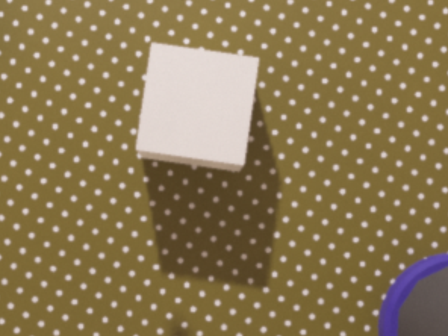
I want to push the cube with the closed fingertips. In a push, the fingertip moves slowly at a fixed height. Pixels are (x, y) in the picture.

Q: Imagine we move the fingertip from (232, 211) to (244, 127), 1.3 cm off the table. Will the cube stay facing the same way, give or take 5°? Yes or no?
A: No
